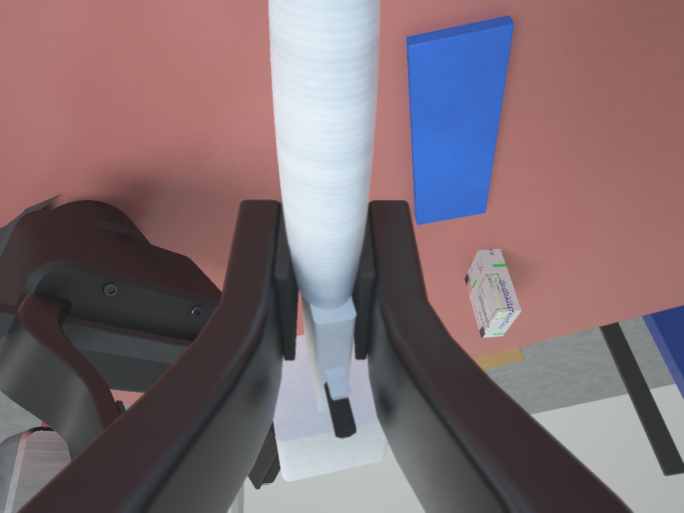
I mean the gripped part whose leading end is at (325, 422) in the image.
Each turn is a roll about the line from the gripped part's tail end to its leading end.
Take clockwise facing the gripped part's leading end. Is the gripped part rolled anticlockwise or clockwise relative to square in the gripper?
Clockwise
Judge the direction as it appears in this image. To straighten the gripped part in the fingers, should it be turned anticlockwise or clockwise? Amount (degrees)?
Clockwise, 11°
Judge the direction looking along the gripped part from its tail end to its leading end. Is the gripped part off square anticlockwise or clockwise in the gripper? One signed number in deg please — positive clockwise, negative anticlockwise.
-11
